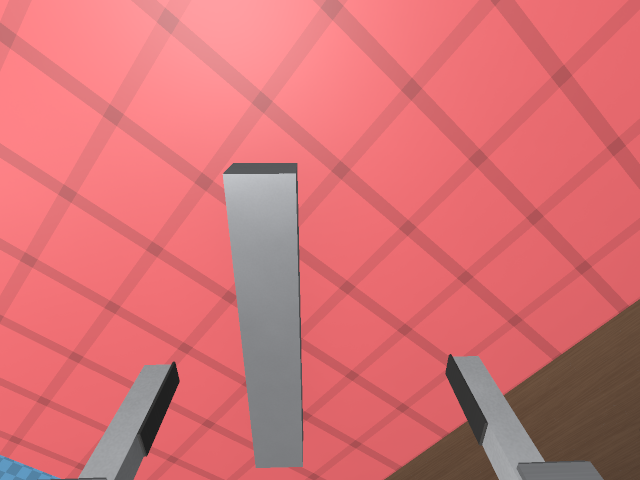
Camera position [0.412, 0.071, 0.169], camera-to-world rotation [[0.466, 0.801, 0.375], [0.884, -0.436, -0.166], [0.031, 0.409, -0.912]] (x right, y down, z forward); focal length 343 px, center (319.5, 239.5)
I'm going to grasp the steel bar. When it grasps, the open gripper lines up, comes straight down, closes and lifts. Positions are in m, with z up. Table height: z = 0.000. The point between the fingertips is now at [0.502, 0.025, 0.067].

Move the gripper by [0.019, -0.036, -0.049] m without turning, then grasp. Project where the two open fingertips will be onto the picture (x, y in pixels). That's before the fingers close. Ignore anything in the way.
[176, 351] and [365, 346]

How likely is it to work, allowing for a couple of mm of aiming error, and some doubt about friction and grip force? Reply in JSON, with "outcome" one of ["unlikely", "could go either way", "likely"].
{"outcome": "likely"}

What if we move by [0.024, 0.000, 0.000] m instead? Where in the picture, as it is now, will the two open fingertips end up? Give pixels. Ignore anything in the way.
[213, 408] and [465, 401]

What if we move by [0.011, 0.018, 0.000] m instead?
[232, 373] and [497, 365]

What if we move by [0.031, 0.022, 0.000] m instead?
[267, 400] and [520, 393]

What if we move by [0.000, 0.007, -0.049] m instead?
[222, 294] and [425, 290]

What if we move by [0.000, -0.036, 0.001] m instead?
[103, 406] and [364, 398]

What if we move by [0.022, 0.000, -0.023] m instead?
[223, 365] and [444, 359]

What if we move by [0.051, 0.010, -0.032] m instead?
[274, 381] and [474, 375]

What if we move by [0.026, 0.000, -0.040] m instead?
[235, 346] and [435, 341]
